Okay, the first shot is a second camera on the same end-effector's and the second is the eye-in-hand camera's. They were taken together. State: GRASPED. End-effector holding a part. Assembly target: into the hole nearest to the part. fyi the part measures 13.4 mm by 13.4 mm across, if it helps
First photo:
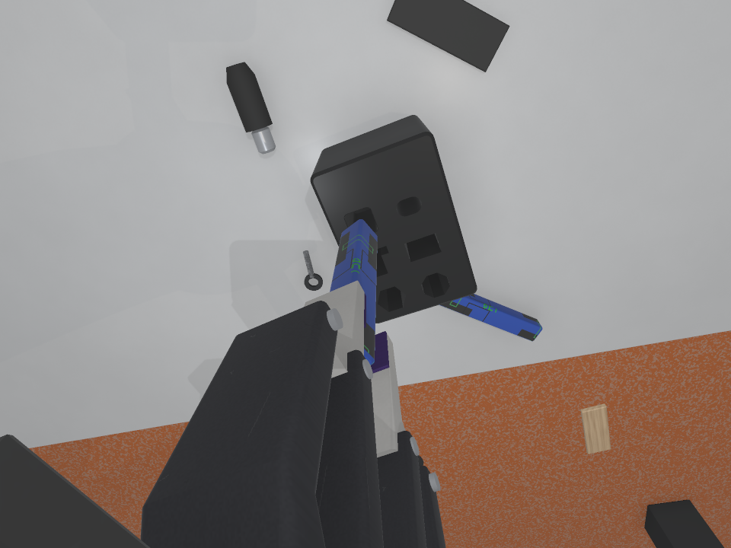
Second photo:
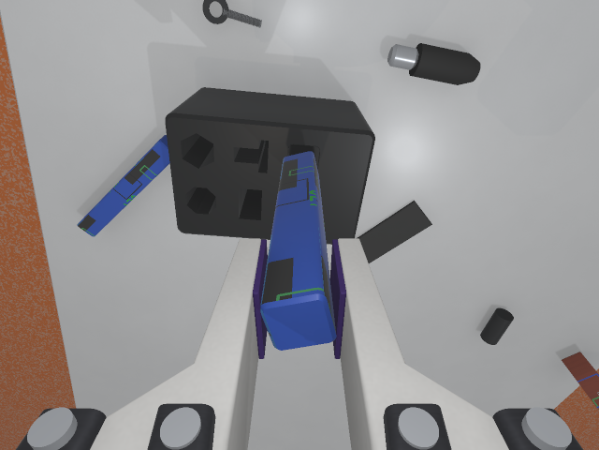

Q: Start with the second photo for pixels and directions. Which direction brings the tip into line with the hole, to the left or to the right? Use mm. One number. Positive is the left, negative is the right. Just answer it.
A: -0.9
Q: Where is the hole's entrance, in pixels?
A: (303, 160)
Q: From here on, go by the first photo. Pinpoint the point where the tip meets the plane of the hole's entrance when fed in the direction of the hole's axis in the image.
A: (359, 226)
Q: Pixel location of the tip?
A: (359, 235)
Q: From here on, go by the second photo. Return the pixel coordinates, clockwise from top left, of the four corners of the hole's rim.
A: (289, 144), (320, 147), (316, 175), (287, 173)
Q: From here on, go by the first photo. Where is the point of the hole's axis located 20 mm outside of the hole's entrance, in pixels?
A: (361, 238)
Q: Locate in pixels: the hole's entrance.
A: (361, 223)
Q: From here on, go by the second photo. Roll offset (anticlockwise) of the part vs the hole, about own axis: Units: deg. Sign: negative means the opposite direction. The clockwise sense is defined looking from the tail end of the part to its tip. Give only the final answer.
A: +19
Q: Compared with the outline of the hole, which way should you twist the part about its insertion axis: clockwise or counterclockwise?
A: Twist it clockwise.
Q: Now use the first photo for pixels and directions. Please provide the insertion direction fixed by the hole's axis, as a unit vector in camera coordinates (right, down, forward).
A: [0.00, -0.47, 0.89]
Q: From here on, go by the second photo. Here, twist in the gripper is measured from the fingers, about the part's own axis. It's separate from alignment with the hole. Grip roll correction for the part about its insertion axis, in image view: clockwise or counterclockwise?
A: clockwise
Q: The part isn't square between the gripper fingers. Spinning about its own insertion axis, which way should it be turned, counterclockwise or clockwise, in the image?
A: clockwise
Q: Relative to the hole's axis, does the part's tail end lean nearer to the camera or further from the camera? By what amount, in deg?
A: Nearer, 3°
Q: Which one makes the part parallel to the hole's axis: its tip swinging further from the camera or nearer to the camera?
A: Nearer
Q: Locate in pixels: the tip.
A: (301, 168)
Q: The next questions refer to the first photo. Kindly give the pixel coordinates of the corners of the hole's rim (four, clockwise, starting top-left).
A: (343, 215), (369, 206), (378, 230), (353, 239)
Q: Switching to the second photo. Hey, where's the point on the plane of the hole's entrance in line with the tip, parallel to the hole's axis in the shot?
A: (301, 157)
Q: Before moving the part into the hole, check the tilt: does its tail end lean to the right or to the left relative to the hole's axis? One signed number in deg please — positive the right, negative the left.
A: 0
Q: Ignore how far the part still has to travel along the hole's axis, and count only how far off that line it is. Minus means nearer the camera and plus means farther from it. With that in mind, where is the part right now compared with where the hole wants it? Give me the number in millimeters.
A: -1.3 mm
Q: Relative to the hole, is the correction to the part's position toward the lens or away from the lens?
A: Away from the lens
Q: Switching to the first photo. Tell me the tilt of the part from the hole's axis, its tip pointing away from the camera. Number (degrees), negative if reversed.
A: -2
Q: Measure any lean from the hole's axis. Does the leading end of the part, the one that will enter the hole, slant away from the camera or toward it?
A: toward
